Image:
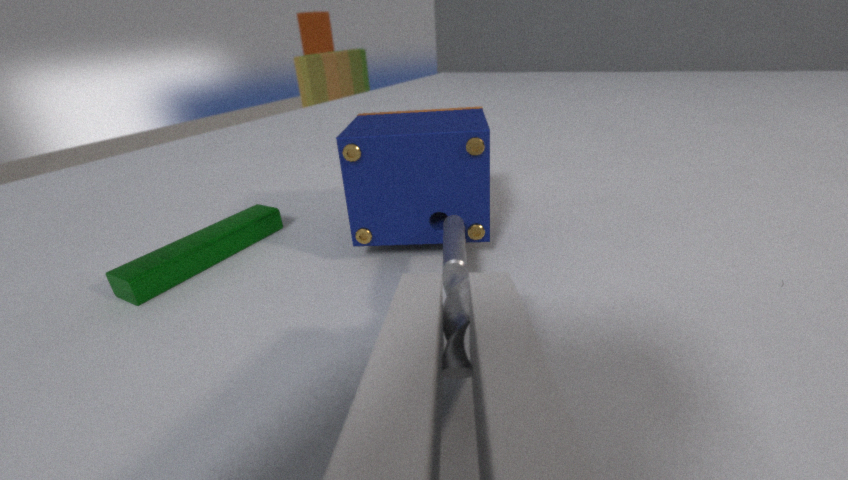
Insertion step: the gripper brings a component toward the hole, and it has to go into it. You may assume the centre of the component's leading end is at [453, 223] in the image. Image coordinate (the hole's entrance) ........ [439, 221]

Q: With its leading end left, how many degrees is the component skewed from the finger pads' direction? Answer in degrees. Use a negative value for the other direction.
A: 0
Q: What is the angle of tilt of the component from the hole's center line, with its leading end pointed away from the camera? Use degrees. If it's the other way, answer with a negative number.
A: 0
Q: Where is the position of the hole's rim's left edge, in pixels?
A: [429, 221]
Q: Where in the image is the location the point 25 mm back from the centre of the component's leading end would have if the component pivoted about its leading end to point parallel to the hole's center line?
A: [454, 254]
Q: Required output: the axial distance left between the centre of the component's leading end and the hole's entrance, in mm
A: 4.2
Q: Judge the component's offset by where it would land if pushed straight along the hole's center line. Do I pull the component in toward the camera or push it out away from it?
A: Push it out away from the camera, 1.3 mm.
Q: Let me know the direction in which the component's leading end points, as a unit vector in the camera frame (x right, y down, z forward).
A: [0.05, -0.46, 0.89]
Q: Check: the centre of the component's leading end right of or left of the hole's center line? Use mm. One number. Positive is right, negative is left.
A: 5.7
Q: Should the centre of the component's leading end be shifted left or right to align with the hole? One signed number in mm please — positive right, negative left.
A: -5.7
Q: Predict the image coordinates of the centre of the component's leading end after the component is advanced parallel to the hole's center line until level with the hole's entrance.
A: [453, 219]
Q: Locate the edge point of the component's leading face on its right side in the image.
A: [461, 223]
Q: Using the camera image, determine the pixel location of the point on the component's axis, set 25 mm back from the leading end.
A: [454, 254]
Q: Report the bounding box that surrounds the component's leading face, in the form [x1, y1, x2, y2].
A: [445, 216, 461, 230]
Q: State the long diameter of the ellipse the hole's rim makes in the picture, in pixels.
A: 20
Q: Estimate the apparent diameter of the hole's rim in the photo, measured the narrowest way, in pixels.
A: 18
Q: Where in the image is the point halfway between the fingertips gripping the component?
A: [456, 312]
